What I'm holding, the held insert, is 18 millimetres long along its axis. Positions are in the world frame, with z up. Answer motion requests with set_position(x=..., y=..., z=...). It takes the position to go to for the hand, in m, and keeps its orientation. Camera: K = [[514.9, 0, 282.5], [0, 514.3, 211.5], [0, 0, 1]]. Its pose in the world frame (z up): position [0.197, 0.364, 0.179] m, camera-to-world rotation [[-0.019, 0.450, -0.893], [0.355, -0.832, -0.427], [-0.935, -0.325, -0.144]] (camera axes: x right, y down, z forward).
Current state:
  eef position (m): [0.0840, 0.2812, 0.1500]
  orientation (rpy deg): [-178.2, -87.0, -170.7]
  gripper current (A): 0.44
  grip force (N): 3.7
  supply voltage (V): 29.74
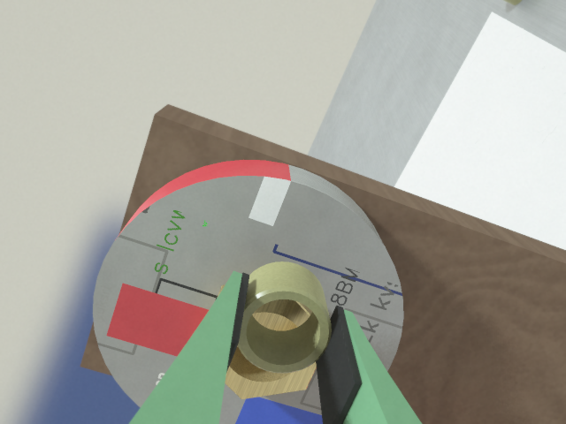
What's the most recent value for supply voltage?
29.74 V
